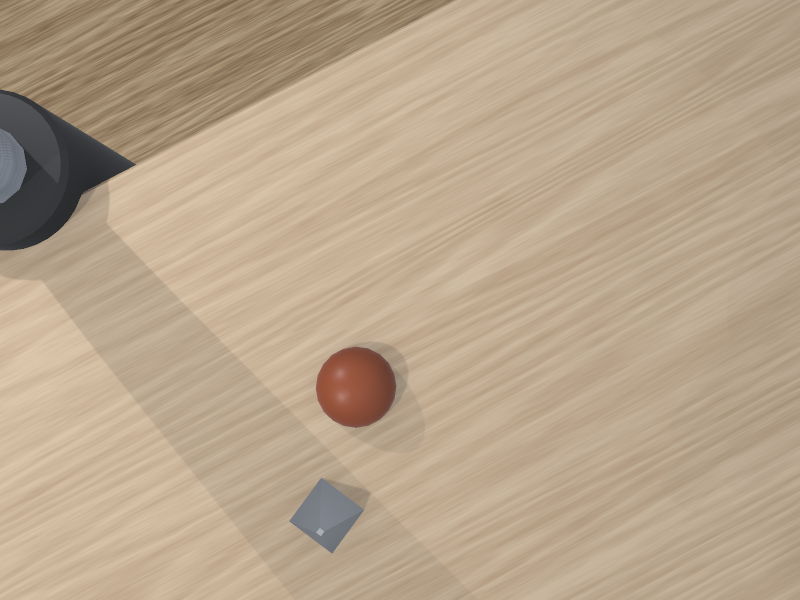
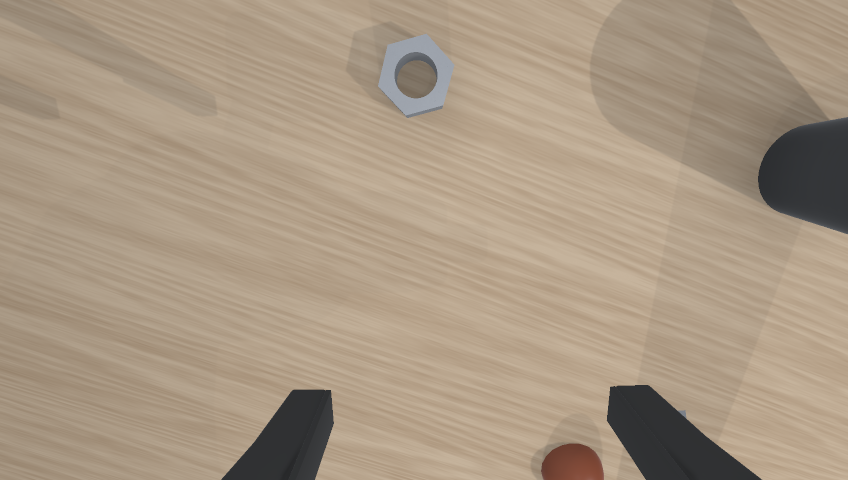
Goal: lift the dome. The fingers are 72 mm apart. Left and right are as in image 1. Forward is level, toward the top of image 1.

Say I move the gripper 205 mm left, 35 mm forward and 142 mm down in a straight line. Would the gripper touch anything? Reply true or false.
false
